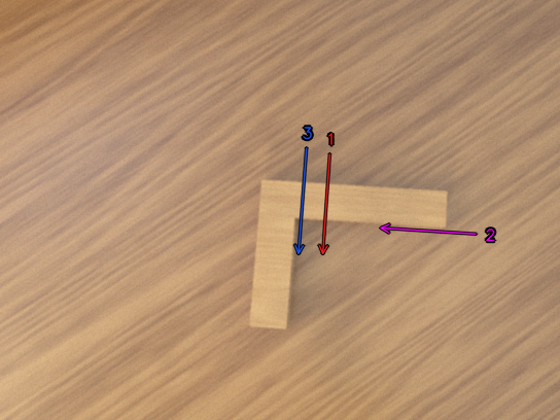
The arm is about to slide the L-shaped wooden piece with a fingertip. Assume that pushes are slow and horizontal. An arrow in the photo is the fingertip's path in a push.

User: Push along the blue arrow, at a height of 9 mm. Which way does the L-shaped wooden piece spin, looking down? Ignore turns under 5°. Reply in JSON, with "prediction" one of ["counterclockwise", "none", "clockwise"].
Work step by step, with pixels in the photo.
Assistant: The push goes from (306, 147) to (298, 253).
In the photo, it goes mostly down.
The center of mass is at (324, 228).
The push's line passes left of the center of mass.
Pushing down, left of the center of mass, turns it counterclockwise.
Answer: {"prediction": "counterclockwise"}
